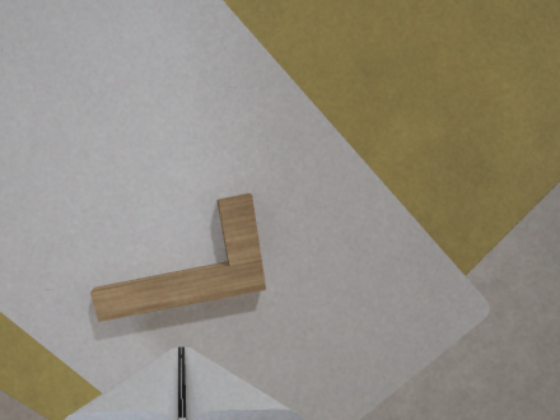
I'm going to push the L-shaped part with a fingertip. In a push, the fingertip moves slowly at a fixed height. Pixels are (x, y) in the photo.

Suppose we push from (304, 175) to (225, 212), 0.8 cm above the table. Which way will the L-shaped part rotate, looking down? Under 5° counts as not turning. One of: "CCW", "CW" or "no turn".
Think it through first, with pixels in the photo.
In the photo, it goes mostly left.
The center of mass is at (194, 273).
The push's line passes above the center of mass.
Pushing left, above the center of mass, turns it counterclockwise.
Answer: CCW
